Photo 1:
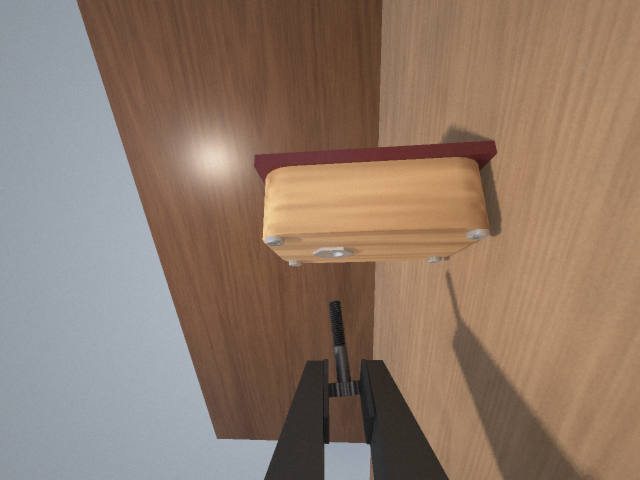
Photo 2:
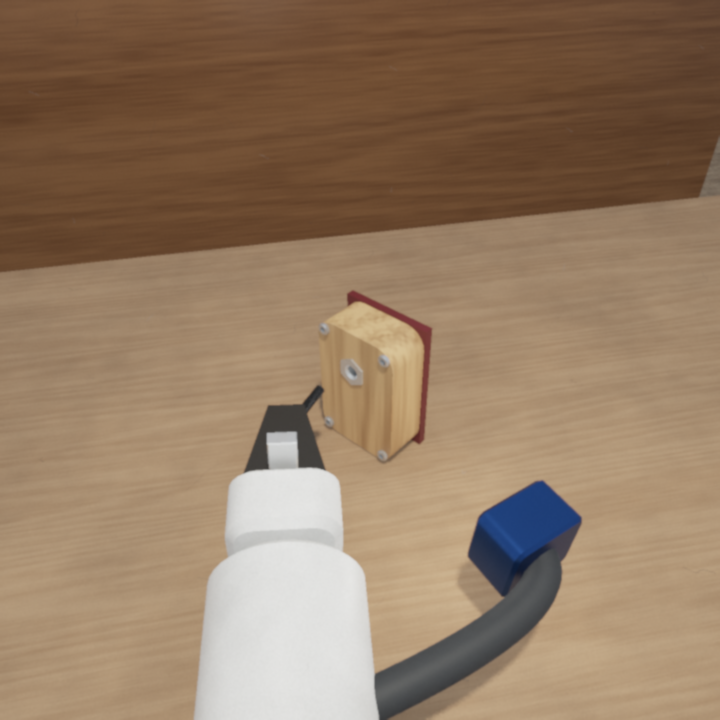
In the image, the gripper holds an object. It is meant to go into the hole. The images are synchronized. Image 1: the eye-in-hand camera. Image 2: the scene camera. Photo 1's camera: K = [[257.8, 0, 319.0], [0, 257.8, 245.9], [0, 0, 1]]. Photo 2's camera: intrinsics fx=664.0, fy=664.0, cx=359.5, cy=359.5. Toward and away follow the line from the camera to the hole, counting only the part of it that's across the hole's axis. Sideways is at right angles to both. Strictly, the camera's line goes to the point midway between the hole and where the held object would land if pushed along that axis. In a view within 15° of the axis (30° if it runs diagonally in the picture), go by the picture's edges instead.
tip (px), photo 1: [334, 302]
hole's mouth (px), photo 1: [333, 254]
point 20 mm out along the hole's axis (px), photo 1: [334, 305]
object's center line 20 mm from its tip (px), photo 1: [341, 356]
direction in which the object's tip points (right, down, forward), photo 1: [-0.10, -0.89, 0.45]
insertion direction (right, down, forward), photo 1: [-0.01, -0.97, 0.25]
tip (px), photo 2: [320, 388]
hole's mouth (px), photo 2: [350, 372]
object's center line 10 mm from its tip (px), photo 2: [309, 402]
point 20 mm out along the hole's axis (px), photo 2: [323, 392]
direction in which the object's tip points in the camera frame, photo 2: [0.49, -0.63, 0.60]
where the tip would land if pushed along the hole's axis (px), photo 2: [346, 370]
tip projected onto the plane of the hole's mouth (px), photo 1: [333, 256]
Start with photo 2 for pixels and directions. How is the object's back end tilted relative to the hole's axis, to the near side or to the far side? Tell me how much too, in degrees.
near side, 3°
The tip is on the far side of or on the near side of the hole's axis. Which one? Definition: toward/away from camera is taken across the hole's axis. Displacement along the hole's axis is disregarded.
far side
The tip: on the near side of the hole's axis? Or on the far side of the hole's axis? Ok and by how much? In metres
far side, 0.002 m
